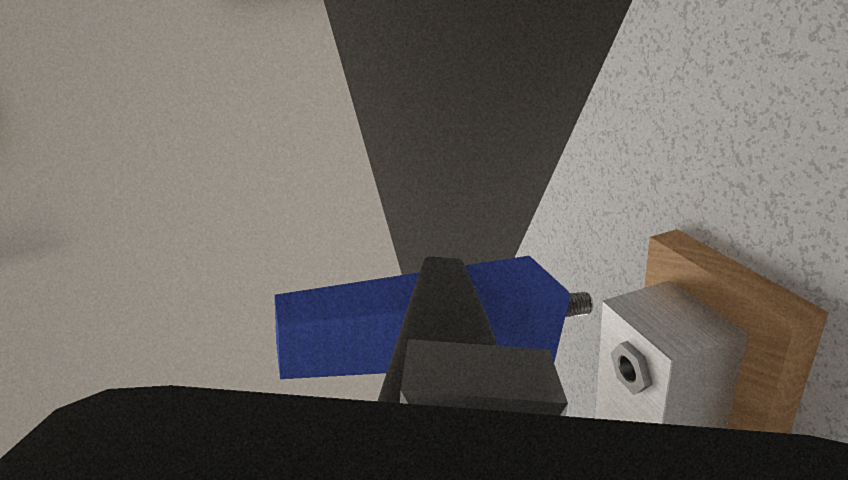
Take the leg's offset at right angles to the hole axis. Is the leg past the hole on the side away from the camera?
No
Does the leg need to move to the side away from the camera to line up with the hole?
Yes
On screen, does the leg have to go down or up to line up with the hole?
Down
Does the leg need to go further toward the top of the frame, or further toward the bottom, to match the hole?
Further toward the bottom
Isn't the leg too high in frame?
Yes
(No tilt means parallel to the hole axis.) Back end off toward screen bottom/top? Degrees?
Toward screen top, 8°
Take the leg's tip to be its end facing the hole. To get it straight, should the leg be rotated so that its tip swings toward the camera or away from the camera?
Toward the camera
